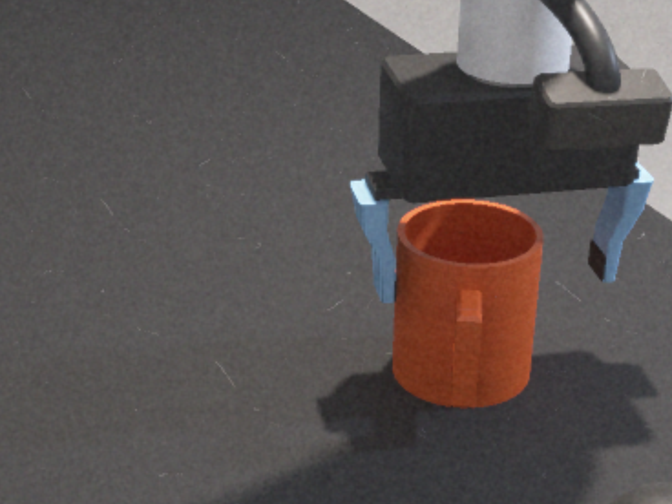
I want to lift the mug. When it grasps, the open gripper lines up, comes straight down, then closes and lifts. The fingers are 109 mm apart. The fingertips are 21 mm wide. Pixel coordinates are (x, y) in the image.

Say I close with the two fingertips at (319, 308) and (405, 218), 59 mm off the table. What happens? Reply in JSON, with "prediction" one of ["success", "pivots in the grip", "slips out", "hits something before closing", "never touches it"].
{"prediction": "never touches it"}
